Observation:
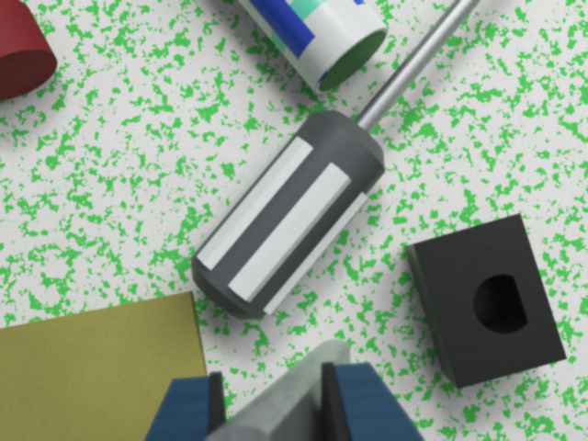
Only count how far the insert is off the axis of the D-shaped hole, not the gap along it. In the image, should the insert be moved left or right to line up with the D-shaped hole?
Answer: Right
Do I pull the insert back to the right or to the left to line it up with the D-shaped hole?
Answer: right
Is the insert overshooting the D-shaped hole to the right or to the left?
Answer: left
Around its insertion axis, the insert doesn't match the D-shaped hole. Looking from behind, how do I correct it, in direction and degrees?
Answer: Counter-clockwise by 12°
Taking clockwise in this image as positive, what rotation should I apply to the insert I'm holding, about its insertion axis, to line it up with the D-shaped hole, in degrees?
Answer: -12°
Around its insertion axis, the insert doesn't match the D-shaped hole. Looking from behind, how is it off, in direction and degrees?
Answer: Clockwise by 12°
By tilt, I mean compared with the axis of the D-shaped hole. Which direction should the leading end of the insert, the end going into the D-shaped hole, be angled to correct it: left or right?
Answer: left
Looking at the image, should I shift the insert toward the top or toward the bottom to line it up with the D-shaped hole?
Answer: Shift it toward the top of the image.
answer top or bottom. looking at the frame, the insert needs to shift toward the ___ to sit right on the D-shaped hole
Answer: top
